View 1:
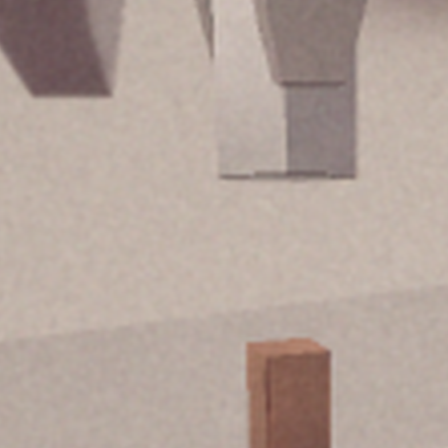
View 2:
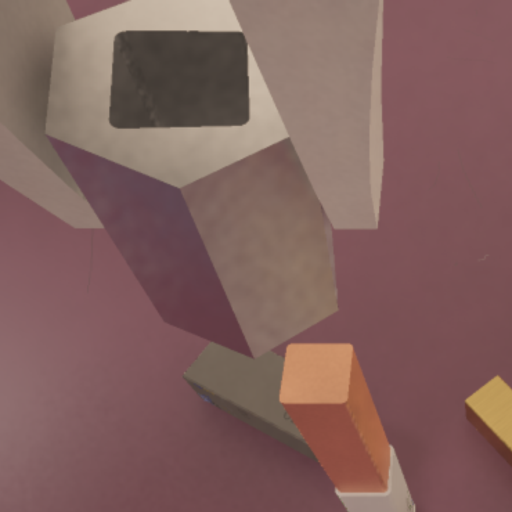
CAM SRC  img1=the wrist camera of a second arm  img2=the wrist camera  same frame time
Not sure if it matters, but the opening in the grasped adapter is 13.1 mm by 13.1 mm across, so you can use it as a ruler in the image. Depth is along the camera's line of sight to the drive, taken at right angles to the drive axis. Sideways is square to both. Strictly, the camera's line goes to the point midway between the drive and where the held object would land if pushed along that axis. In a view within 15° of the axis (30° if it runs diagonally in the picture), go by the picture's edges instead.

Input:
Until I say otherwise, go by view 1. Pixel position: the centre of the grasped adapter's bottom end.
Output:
(289, 178)

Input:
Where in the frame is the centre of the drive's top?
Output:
(287, 346)

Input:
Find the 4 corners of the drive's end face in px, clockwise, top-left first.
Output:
(244, 342), (307, 337), (331, 350), (265, 356)

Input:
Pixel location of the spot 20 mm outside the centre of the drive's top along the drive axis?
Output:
(284, 238)

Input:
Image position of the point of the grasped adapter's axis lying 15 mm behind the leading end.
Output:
(287, 91)

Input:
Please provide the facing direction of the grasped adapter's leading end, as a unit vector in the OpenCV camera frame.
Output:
[0.01, 0.99, 0.16]

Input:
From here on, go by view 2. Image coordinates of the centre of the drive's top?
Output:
(316, 372)

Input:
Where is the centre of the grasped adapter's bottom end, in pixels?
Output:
(252, 276)

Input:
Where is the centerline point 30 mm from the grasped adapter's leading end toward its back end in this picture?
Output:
(197, 123)

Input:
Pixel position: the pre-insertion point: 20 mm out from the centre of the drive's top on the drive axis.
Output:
(287, 314)

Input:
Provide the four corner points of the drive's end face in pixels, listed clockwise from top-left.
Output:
(287, 343), (353, 343), (347, 403), (278, 403)

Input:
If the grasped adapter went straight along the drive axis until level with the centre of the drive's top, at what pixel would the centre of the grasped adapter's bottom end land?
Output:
(304, 374)

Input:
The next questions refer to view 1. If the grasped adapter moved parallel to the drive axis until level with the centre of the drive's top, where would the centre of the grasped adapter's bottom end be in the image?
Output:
(293, 349)

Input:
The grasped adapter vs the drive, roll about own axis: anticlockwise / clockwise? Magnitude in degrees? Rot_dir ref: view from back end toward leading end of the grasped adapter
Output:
anticlockwise, 9°

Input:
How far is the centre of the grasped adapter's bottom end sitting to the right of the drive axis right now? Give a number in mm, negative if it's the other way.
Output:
+1.0

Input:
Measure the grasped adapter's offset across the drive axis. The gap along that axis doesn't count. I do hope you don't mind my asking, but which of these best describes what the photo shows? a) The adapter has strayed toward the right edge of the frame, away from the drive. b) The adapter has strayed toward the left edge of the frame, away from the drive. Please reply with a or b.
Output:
a

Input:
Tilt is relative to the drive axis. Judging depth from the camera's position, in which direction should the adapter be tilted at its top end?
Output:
Toward the camera's position

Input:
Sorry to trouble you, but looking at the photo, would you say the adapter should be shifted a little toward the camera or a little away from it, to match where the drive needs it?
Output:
away

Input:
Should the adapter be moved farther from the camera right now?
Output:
Yes

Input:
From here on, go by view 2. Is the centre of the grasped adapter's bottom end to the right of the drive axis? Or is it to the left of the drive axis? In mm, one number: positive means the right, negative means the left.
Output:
-2.1

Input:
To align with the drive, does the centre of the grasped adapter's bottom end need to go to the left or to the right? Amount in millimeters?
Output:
right, 2.1 mm
